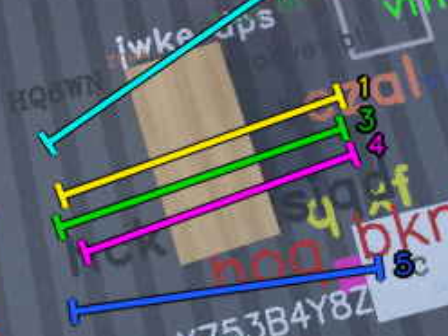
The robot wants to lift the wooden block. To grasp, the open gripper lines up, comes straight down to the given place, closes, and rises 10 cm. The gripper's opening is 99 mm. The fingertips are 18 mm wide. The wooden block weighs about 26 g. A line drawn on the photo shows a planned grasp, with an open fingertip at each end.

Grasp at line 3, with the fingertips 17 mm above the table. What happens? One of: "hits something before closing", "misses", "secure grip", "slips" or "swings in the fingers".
secure grip
